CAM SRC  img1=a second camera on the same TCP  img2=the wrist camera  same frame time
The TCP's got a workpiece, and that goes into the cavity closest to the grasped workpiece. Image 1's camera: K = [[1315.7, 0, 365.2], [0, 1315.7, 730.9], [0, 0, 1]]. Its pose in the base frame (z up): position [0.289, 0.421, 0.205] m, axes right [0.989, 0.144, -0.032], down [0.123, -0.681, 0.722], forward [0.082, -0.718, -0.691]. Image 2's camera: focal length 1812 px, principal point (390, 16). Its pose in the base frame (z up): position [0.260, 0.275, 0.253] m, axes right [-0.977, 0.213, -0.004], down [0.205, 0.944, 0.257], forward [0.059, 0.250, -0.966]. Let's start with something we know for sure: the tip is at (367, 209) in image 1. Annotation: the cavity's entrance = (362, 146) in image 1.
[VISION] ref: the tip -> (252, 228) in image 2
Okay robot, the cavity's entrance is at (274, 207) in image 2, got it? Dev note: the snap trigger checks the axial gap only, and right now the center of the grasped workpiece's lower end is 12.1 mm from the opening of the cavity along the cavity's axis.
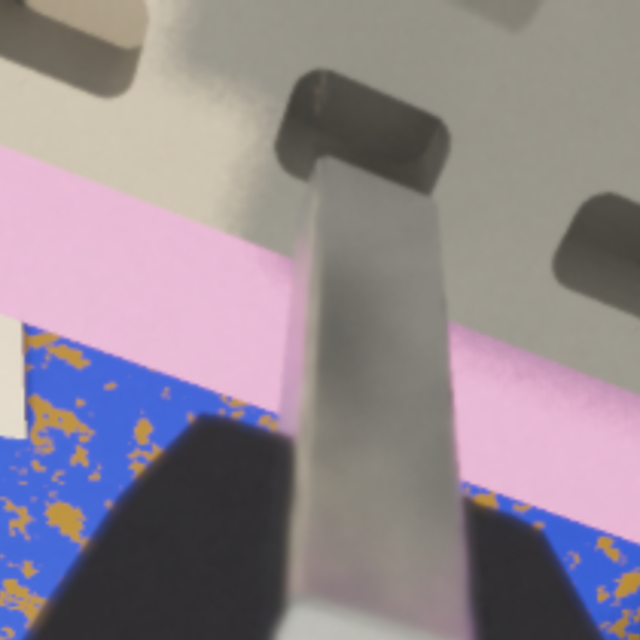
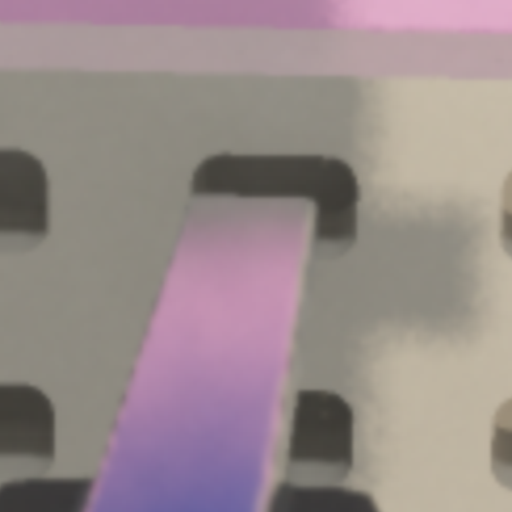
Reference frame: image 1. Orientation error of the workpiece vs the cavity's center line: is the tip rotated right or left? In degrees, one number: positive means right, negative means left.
-2

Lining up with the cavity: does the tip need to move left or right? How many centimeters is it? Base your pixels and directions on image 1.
0.1 cm left

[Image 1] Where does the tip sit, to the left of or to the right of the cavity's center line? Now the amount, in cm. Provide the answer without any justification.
0.1 cm right

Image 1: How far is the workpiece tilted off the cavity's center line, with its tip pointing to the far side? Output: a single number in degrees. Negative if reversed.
2

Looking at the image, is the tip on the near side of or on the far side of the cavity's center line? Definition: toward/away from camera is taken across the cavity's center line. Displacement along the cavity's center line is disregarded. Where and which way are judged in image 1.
Far side

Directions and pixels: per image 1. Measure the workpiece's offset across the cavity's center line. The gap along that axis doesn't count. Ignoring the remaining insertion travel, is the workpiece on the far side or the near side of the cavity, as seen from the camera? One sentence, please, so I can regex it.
It is on the far side.
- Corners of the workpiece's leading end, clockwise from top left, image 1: (323, 157), (434, 203), (410, 258), (301, 215)
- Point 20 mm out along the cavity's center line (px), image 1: (356, 218)
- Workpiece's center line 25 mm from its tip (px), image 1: (367, 307)
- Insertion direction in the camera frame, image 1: [0.03, -0.72, 0.69]
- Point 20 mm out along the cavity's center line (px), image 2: (263, 269)
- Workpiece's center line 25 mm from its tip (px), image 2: (230, 322)
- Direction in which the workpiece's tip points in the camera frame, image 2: [0.02, -0.29, 0.96]
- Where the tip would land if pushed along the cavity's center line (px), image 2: (259, 192)
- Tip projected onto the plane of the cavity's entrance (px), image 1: (370, 166)

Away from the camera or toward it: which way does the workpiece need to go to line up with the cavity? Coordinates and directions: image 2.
away
